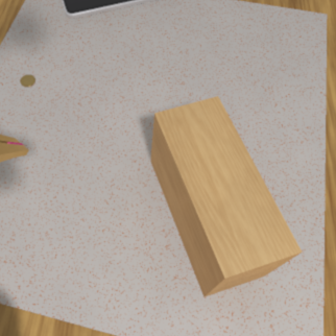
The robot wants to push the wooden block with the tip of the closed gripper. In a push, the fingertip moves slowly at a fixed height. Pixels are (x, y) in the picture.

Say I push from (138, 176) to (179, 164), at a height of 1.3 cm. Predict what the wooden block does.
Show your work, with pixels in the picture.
In the picture, it goes mostly right.
The center of mass is at (211, 197). Projected to the push's height, it's at (205, 209).
The push's line passes above the center of mass.
Pushing right, above the center of mass, turns it clockwise.
Answer: It slides, and turns clockwise by about 10° (seen from above).
